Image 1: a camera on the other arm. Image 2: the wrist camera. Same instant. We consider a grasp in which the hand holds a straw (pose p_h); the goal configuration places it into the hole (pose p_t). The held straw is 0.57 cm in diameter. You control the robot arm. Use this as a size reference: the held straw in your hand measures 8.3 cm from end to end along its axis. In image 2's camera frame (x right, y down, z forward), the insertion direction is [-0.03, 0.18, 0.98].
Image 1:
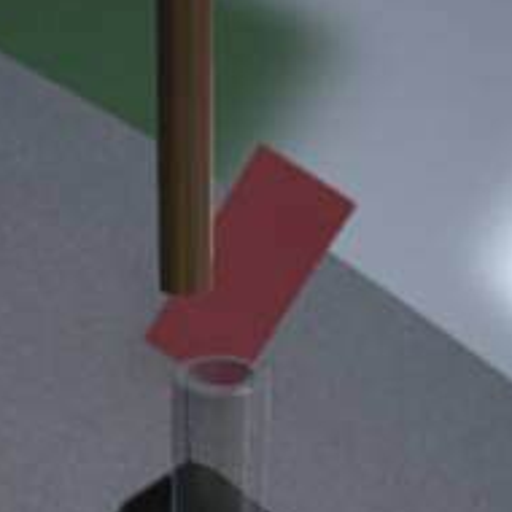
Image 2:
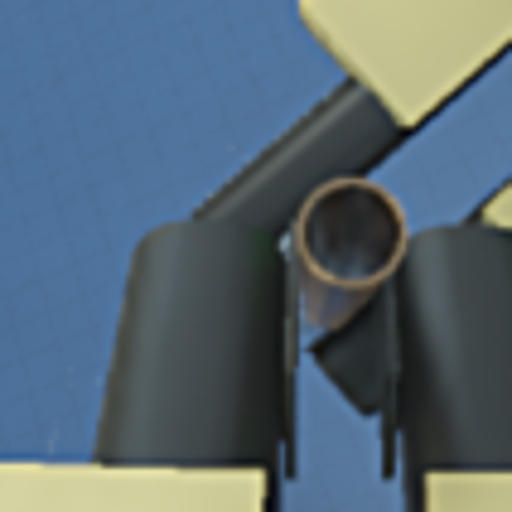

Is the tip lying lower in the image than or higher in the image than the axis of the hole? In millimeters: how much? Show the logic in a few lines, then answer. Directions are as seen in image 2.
Tip at (328, 302), hole at (324, 263)
Gap along the axis ≈ 8.7 mm
Pushed straight in, it lands at (326, 305)
Its miss has a component of 42.5 px toward the bottom of the picture
Scale that way ≈ 8.88 px/mm
Offset = 42.5 / 8.88 = 4.8 mm
=> 4.8 mm lower
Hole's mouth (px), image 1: (220, 372)
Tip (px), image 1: (185, 287)
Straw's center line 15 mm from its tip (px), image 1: (184, 149)
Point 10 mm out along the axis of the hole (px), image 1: (221, 283)
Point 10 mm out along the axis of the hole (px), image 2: (325, 256)
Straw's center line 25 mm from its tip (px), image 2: (332, 290)
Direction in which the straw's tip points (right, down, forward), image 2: [-0.03, 0.18, 0.98]
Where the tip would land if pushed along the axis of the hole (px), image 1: (185, 362)
